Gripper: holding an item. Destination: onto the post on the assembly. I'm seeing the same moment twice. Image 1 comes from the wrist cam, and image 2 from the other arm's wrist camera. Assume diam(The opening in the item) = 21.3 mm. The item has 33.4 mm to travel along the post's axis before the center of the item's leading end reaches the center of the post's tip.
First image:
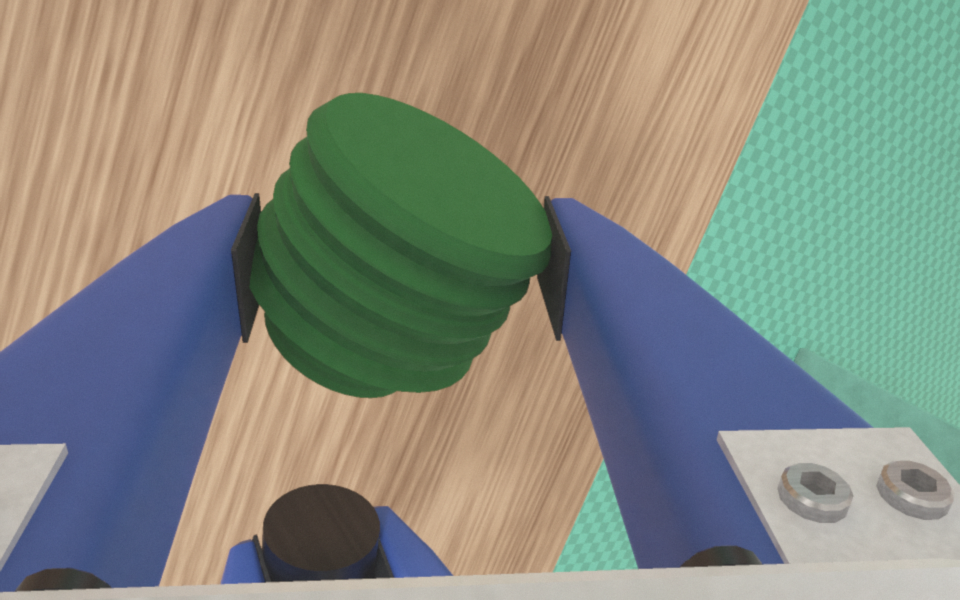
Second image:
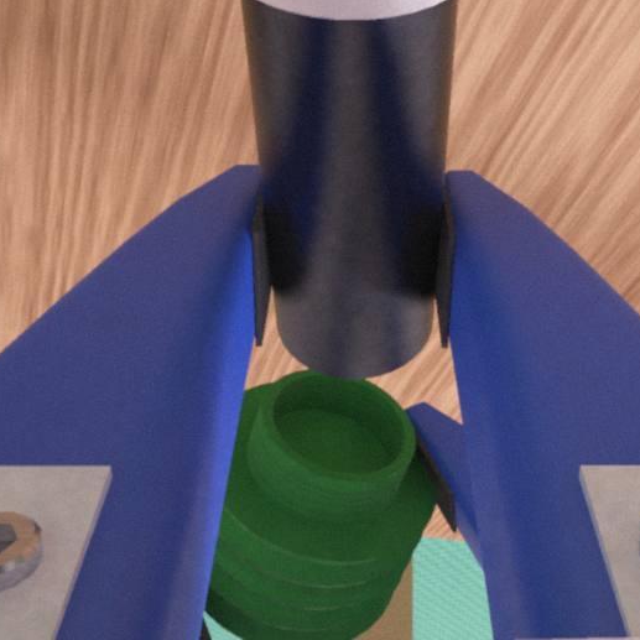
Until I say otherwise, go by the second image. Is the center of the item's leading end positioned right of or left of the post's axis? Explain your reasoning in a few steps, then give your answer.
Leading end at [340, 421], post at [355, 315]
Gap along the axis ≈ 33.4 mm
Pushed straight on, it lands at [334, 278]
Its miss has a component of 19.7 px left
Scale that way ≈ 7.88 px/mm
Offset = 19.7 / 7.88 = 2.5 mm
Final answer: left
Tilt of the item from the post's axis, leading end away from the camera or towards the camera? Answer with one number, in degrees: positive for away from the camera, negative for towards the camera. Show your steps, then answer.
Leading end at [340, 421]
30 mm back along its center line: [291, 547]
If it were straight, that would be at [343, 516]
The difference has a component of 34.1 px towards the camera
At about 5.28 px/mm, that's 34.1 / 5.28 = 6.5 mm
Its rear end leans asin(6.5 / 30) = 13° that way, so its leading end points away from the camera
Final answer: +13
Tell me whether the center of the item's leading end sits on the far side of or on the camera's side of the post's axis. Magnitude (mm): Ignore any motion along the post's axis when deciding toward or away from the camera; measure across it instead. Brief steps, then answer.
The second image: leading end at [340, 421], post at [355, 315]
The first image: leading end at [339, 339], post at [322, 524]
Let g be the gap along the axis, d the offset away from the second image's camera, and s the offset to the right in the second image
s ≈ -2.5 mm
In the second image it looks 16.4 mm out along the axis: 0.64 g - 0.77 d - 0.01 s = 16.4
In the first image it looks 28.0 mm out along the axis: 0.69 g + 0.67 d - 0.27 s = 28.0
Solving: g = 33.3 mm, d = 6.4 mm
Final answer: far side, 6.4 mm
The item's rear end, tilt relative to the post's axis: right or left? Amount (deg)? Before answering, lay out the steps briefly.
Leading end at [340, 421]
30 mm back along its center line: [291, 547]
If it were straight, that would be at [343, 516]
The difference has a component of 52.3 px left
At about 5.8 px/mm, that's 52.3 / 5.8 = 9.0 mm
Its rear end leans asin(9.0 / 30) = 17° that way, so its leading end points right
Final answer: left, 17°
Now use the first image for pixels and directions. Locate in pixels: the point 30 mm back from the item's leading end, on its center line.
[432, 189]
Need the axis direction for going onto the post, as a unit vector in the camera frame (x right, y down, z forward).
[-0.17, 0.86, 0.49]
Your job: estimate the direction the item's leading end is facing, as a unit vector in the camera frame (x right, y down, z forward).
[-0.52, 0.72, 0.46]
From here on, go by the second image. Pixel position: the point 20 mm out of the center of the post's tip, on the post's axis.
[356, 406]
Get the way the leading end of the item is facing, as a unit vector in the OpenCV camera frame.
[0.33, -0.79, -0.51]
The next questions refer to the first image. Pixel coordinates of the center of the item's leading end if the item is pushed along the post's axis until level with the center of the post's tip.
[324, 495]
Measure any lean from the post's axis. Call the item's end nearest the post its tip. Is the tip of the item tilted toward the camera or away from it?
away
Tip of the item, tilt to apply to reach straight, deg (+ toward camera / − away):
5°
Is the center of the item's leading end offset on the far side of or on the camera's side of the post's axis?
far side
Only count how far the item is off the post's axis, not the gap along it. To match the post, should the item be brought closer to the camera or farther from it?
Closer
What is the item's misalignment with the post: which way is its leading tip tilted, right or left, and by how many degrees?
Left, 21 degrees
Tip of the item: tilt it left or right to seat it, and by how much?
Right by 21°
